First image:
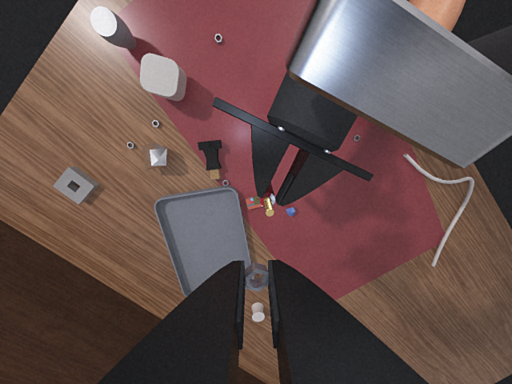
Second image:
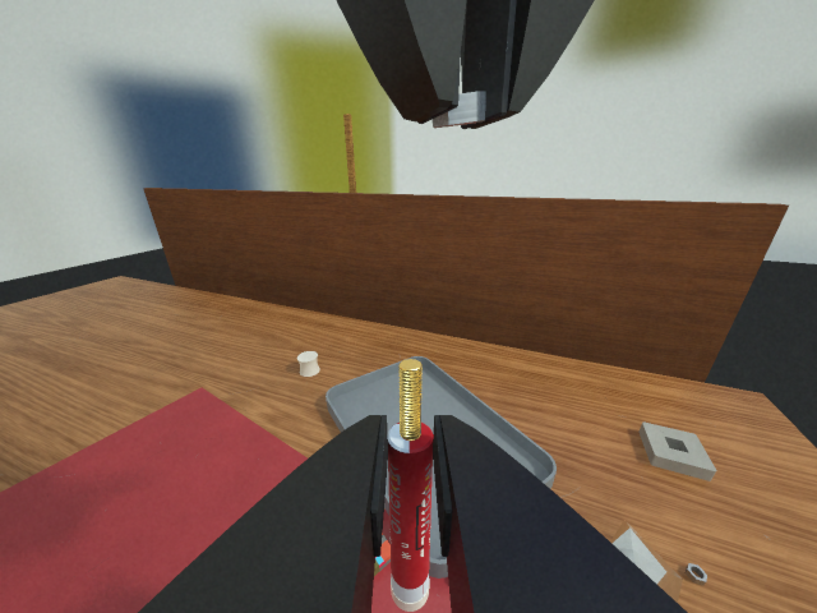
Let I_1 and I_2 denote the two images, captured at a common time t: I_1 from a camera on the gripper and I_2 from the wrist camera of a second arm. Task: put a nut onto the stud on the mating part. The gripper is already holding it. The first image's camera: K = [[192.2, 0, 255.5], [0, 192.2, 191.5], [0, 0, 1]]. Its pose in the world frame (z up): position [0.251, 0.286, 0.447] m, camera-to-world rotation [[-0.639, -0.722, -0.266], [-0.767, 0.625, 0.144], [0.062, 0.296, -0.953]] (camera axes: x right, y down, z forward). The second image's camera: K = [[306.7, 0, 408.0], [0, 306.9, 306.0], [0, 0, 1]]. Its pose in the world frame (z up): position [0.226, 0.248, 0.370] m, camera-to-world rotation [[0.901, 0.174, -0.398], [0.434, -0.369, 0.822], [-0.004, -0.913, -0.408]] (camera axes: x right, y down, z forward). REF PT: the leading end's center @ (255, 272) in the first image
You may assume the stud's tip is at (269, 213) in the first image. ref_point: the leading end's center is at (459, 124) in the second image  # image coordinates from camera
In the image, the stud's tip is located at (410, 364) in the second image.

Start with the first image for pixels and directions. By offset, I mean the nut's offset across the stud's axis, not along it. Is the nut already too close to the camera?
Yes

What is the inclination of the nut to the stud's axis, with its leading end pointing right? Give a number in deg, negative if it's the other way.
-12

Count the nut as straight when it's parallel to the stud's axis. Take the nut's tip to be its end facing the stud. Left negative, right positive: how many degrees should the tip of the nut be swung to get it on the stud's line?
12°

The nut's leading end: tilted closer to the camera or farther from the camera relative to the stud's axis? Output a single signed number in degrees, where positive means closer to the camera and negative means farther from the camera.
-7

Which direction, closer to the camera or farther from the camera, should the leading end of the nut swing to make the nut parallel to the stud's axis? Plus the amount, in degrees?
Closer, 7°
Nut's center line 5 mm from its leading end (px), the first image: (257, 280)
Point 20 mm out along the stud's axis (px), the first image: (272, 229)
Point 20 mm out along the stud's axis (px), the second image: (410, 287)
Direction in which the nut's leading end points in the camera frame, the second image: [0.12, 0.85, 0.51]
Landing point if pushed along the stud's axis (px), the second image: (448, 356)
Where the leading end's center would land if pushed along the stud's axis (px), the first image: (254, 212)

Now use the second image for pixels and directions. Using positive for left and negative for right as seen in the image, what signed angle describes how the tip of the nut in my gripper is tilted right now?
-6°

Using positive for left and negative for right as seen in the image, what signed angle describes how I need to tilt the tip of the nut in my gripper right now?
6°

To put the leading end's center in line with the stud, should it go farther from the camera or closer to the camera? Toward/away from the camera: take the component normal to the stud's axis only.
Closer
